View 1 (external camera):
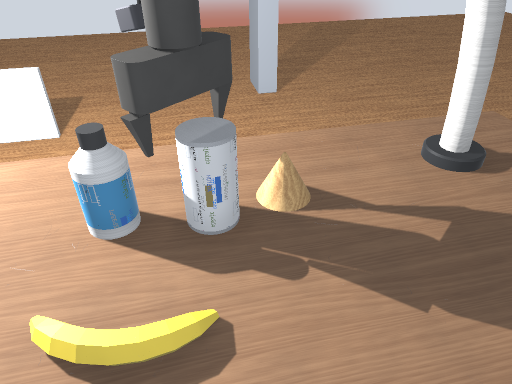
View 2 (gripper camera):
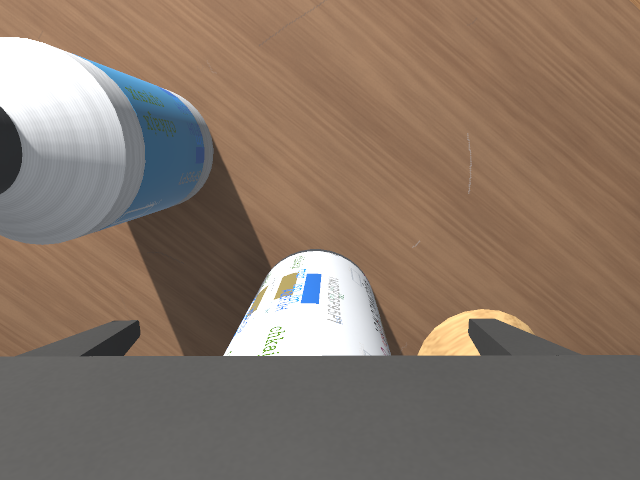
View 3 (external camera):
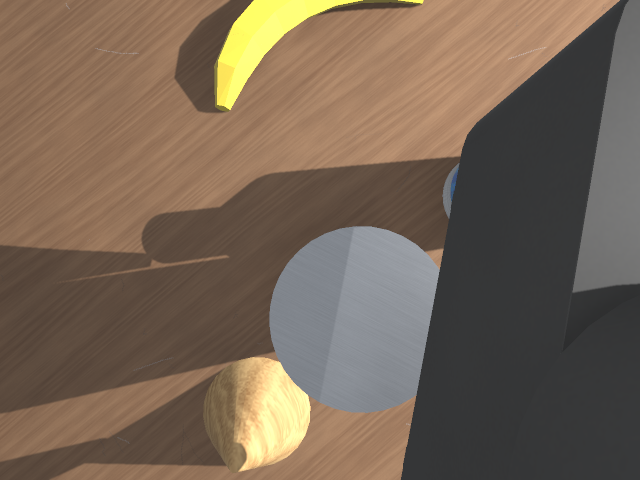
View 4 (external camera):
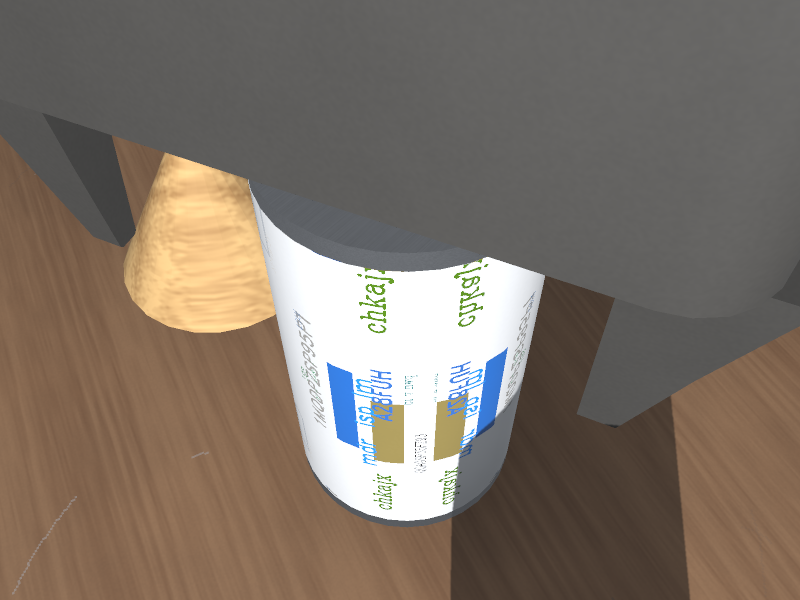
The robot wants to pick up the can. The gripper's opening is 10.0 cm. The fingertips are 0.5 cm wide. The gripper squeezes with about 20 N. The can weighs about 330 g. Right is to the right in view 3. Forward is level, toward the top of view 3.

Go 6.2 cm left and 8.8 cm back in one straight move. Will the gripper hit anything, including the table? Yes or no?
Yes
